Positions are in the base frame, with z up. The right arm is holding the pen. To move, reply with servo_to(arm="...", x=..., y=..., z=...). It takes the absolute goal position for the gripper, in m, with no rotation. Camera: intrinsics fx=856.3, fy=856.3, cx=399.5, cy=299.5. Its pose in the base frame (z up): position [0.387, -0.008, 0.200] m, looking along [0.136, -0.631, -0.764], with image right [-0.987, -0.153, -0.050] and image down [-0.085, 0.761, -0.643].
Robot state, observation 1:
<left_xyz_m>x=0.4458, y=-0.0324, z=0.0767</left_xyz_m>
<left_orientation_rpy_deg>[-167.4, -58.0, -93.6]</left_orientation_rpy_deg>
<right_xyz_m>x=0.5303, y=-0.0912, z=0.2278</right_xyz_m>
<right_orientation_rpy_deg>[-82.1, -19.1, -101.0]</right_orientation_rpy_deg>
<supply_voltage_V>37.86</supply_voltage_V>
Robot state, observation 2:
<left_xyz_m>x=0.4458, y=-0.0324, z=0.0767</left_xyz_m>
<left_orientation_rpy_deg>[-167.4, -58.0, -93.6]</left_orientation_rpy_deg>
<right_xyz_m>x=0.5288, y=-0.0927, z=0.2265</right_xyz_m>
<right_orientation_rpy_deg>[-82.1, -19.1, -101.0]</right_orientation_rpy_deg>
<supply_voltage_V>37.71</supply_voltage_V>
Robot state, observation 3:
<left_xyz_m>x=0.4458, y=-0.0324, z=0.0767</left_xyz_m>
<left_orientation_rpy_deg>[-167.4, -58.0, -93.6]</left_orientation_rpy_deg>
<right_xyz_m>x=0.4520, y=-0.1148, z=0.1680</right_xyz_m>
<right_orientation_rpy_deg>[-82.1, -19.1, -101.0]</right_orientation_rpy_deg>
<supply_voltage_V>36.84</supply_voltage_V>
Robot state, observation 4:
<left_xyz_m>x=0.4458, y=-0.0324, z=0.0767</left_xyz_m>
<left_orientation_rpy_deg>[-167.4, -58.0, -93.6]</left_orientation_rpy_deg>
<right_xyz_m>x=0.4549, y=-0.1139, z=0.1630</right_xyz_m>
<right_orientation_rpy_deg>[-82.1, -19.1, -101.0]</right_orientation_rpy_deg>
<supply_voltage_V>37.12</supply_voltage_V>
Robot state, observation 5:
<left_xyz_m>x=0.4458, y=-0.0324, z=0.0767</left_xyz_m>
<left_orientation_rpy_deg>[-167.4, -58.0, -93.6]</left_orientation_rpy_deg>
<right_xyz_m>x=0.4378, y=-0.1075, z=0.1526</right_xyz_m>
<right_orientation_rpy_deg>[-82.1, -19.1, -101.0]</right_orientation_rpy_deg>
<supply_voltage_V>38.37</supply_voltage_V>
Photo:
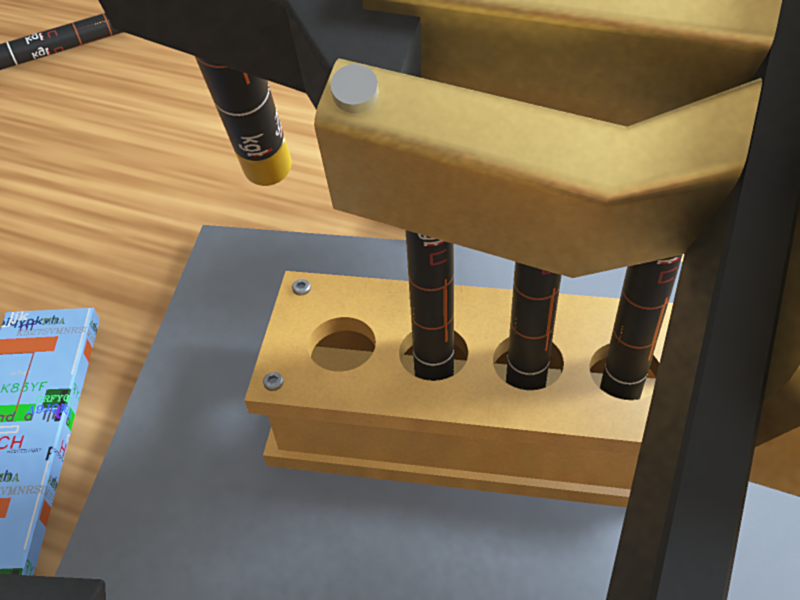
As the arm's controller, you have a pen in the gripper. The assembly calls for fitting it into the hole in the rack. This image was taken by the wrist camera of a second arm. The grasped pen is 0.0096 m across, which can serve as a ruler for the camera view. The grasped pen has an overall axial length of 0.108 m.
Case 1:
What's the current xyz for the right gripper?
x=0.4378, y=-0.1075, z=0.1526
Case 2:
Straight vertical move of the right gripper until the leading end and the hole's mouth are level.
servo_to(arm="right", x=0.4378, y=-0.1075, z=0.1002)
